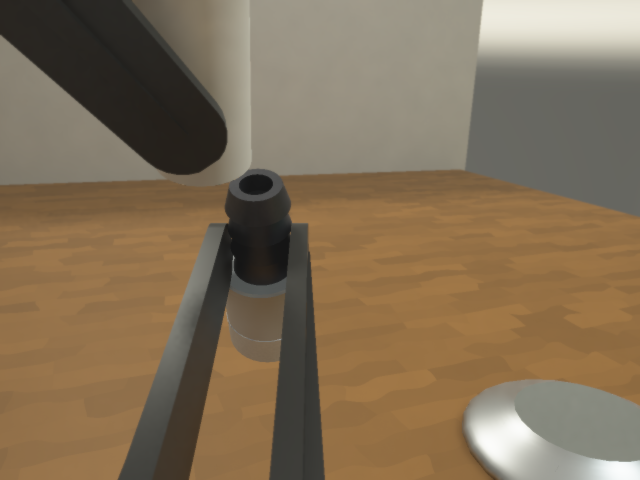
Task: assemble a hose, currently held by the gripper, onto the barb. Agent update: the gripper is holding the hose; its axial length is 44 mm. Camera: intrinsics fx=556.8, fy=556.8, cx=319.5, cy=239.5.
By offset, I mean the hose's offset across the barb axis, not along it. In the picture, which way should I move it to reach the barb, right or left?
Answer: right

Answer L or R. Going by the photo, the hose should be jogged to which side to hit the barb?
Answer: R

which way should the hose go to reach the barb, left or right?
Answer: right

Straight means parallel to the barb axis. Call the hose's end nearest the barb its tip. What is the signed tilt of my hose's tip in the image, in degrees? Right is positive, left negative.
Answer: -4.5°

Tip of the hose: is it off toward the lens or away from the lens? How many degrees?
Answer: Toward the lens, 3.0°

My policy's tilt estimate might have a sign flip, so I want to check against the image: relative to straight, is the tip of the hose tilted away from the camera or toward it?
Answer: The tip is tilted toward the camera.
